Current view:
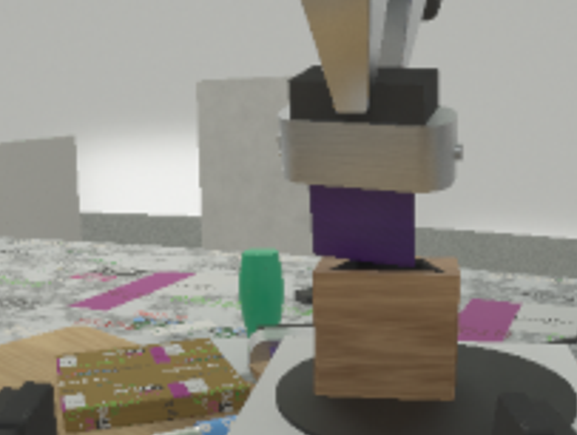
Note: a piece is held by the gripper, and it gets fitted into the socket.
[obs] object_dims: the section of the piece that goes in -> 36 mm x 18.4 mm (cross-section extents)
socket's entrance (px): [388, 264]
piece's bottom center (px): [371, 250]
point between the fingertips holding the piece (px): [368, 112]
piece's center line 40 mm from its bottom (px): [367, 140]
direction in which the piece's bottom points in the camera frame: [0.07, 0.86, 0.51]
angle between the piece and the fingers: 15.2 degrees
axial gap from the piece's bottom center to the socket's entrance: 5 mm
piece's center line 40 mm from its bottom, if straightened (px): [371, 135]
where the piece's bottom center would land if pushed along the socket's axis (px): [370, 263]
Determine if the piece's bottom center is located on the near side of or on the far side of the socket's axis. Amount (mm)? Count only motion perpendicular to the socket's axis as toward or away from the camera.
Hard to tell from this view: probably between 8 mm to the near side and 12 mm to the far side. I'd look again from closer, or from another side.
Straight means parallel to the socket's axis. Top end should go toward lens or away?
away
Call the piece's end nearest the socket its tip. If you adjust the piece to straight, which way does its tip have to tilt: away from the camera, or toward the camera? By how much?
Toward the camera, 15.2 degrees
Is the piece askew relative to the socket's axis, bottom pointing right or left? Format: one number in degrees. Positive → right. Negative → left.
1.5
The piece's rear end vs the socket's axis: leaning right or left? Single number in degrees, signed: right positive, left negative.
-1.5
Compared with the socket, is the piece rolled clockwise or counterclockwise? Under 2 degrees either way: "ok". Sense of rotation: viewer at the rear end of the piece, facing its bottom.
clockwise
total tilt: 15.2 degrees
